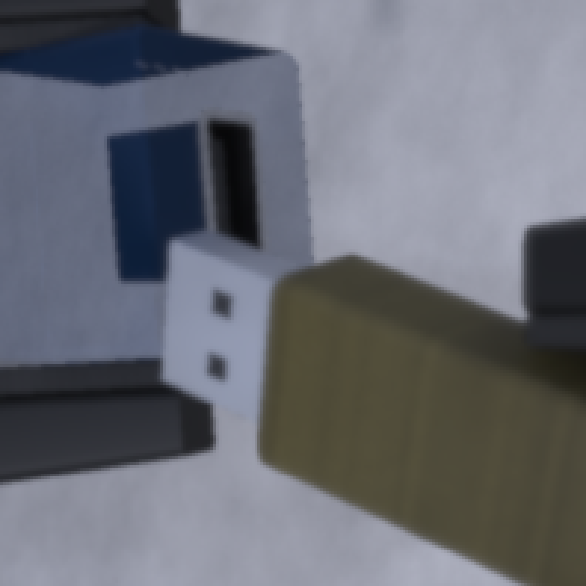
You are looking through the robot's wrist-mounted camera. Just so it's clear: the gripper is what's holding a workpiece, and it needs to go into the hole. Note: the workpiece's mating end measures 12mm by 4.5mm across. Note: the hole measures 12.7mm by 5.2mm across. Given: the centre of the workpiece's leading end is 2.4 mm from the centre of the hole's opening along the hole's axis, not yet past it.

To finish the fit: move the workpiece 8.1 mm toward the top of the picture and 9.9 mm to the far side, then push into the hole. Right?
Not yet. Tilt the workpiece's back end 23° toward the top of the picture and 3° to the near side, pivoting on its tip. Twist it 12° clockwise, as seen from its back end. Then make that move, and push it straight in.
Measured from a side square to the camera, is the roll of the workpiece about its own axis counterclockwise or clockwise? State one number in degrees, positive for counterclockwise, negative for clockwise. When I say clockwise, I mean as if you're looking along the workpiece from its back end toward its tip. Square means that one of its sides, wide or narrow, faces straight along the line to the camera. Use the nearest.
29
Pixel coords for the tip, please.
[184, 304]
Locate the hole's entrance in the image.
[235, 197]
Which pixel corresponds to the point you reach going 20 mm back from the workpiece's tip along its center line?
[388, 393]
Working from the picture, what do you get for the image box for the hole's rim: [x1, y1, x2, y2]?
[206, 118, 263, 273]
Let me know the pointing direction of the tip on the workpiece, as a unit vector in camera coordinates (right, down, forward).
[-0.87, -0.37, 0.34]
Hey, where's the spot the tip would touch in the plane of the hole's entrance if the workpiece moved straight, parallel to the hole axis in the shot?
[162, 306]
